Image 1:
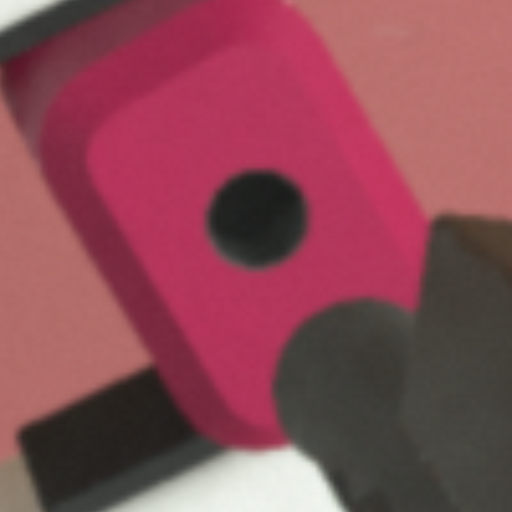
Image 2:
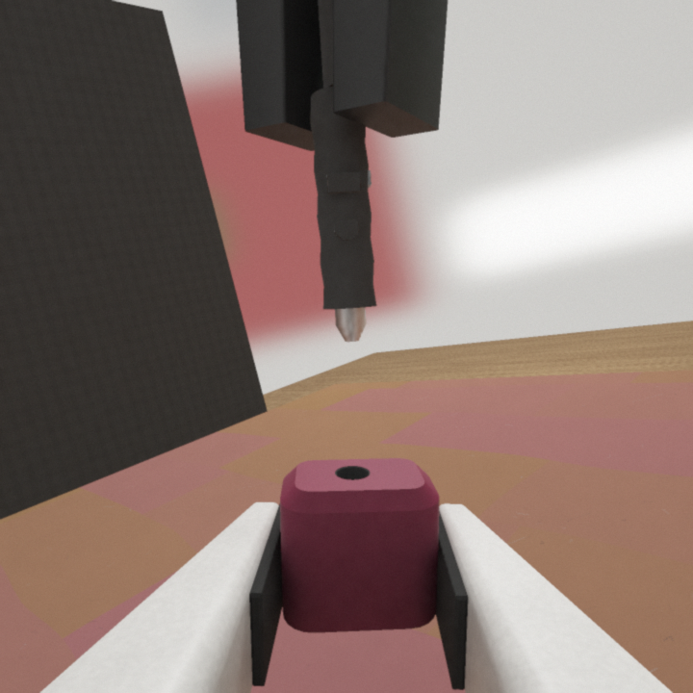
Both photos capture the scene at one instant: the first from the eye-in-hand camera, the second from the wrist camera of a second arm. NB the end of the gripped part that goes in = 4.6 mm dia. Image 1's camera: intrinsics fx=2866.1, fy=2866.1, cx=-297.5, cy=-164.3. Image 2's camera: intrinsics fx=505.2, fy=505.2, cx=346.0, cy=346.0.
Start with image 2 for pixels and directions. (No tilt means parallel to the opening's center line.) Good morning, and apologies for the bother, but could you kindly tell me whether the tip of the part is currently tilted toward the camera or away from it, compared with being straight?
Toward
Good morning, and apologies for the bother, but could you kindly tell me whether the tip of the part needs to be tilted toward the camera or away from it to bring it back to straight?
Away
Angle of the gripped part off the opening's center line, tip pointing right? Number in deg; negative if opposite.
4
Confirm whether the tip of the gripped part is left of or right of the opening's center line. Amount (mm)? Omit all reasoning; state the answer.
Left, 0.1 mm
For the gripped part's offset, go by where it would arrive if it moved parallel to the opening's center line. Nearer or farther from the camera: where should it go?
farther
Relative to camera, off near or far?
Near
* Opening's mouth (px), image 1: [257, 219]
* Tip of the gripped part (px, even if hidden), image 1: [333, 359]
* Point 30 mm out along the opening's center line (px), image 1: [403, 412]
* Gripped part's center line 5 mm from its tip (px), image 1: [361, 387]
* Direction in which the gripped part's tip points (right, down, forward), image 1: [-0.04, -0.07, 1.00]
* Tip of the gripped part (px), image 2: [352, 341]
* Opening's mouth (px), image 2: [352, 472]
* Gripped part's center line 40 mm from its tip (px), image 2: [334, 64]
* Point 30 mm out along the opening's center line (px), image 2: [352, 284]
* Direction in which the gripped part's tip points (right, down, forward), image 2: [0.06, 0.99, 0.10]
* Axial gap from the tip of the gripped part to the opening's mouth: 21.5 mm
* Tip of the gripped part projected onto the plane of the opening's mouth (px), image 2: [352, 475]
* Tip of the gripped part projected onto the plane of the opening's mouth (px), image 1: [238, 227]
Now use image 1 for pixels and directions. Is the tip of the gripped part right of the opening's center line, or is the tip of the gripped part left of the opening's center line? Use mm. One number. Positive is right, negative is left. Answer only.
-1.0
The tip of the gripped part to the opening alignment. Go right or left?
Right
